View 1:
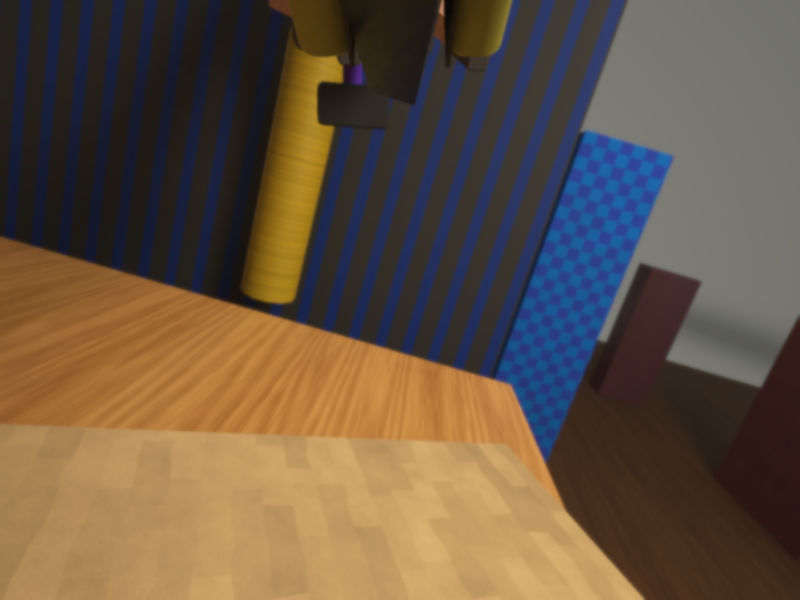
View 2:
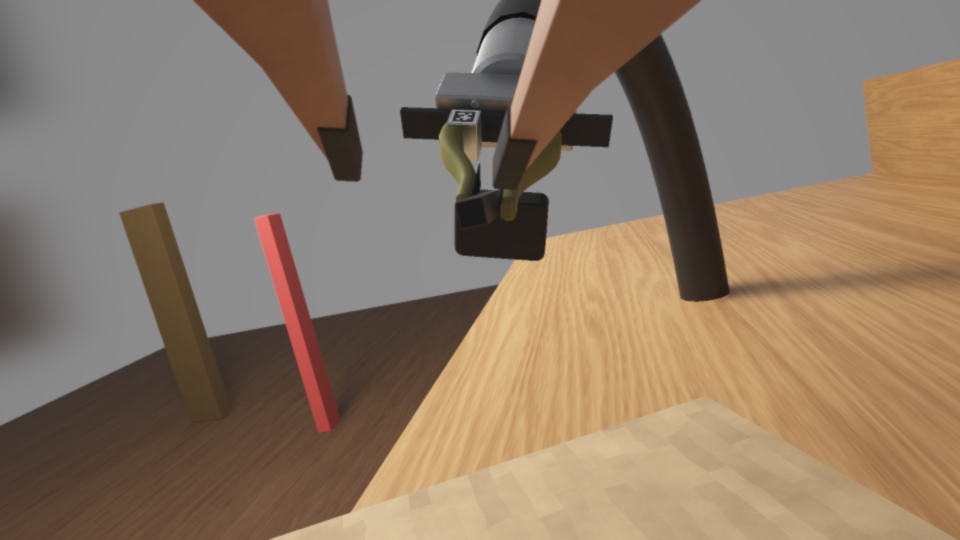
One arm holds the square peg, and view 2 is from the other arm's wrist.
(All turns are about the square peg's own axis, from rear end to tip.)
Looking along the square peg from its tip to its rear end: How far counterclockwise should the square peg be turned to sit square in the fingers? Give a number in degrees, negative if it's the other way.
-16
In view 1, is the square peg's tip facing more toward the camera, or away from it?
away
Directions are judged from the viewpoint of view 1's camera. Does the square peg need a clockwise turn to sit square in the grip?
no
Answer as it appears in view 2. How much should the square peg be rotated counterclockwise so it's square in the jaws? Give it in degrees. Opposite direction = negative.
-16
